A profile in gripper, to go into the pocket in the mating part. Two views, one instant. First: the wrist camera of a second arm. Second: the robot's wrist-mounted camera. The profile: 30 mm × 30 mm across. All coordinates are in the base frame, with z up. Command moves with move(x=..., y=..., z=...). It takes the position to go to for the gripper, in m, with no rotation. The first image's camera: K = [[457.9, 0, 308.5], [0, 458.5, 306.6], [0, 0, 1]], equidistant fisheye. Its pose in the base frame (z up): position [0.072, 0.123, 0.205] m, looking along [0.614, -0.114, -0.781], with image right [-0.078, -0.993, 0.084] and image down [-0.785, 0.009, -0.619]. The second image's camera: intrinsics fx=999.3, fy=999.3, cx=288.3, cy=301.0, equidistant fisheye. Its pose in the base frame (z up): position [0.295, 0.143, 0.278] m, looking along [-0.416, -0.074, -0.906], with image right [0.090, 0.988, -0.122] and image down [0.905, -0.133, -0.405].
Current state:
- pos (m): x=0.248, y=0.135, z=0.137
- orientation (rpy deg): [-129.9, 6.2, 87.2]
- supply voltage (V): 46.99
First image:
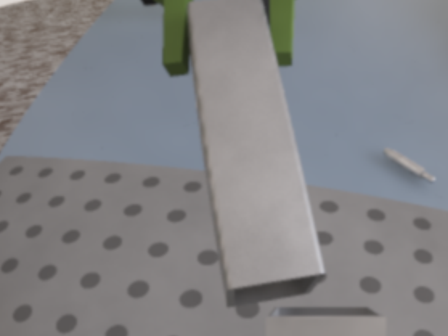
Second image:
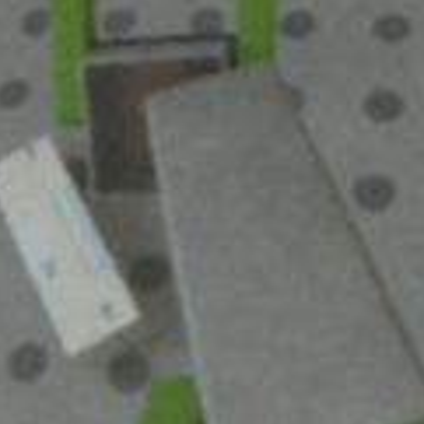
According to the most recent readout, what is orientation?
[-129.9, 6.2, 87.2]

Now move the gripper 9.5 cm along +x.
move(x=0.343, y=0.135, z=0.137)
